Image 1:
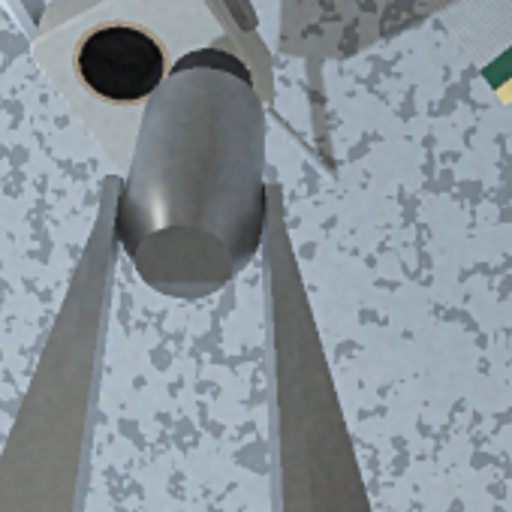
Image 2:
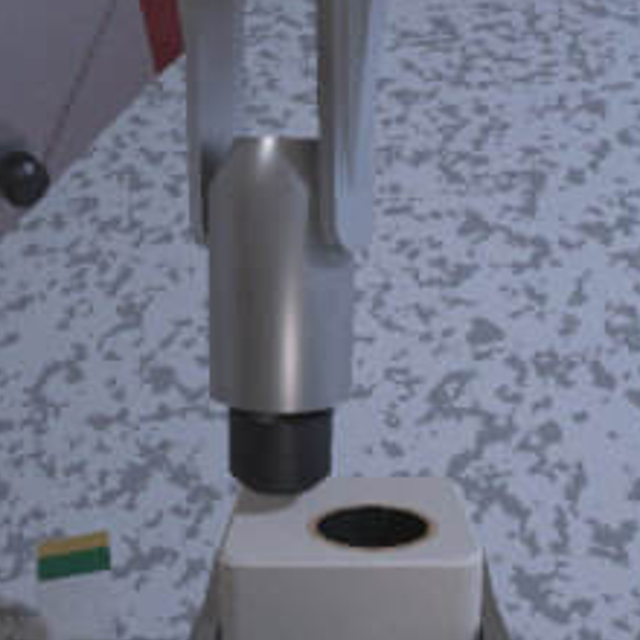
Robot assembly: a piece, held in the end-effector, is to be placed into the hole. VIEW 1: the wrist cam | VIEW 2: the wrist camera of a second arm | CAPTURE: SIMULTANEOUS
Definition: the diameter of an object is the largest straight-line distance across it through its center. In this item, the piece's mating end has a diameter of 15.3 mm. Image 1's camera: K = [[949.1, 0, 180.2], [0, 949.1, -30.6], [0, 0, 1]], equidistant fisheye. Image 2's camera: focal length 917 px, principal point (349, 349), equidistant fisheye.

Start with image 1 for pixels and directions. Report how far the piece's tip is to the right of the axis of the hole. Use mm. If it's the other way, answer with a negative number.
16.4

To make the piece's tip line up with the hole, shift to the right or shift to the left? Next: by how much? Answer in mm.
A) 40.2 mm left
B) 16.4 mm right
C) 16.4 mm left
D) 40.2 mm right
C

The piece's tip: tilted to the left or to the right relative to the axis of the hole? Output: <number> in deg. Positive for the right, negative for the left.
2

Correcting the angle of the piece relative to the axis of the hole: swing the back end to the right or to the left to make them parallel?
right
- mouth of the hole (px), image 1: (121, 64)
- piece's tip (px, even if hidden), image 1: (210, 79)
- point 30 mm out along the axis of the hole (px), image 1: (98, 159)
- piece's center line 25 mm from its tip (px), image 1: (199, 158)
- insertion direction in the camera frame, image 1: [0.06, -0.41, 0.91]
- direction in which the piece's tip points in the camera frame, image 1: [0.10, -0.40, 0.91]
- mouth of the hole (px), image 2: (372, 526)
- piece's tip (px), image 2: (280, 483)
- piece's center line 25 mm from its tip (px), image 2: (280, 317)
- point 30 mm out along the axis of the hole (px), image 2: (374, 312)
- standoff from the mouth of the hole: 3.1 mm
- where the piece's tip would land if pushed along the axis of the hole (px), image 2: (280, 502)
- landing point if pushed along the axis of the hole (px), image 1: (211, 71)
